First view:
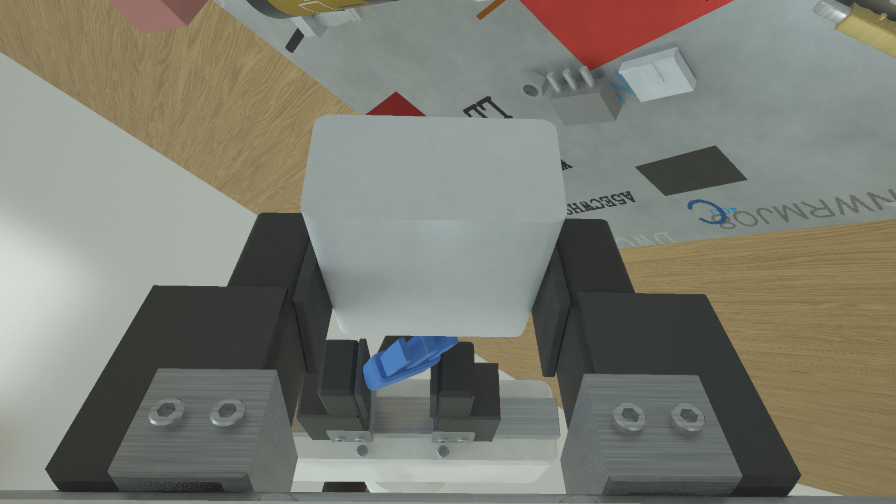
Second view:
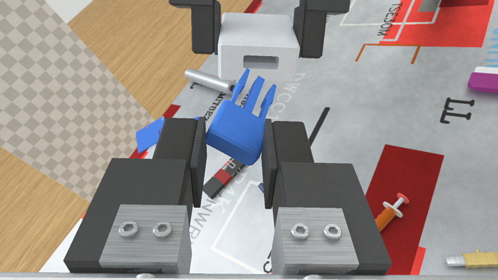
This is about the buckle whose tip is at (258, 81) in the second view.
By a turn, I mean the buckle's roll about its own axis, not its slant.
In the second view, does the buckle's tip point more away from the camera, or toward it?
Away

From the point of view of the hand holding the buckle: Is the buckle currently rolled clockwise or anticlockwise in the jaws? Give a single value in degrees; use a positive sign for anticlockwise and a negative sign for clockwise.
-23.5
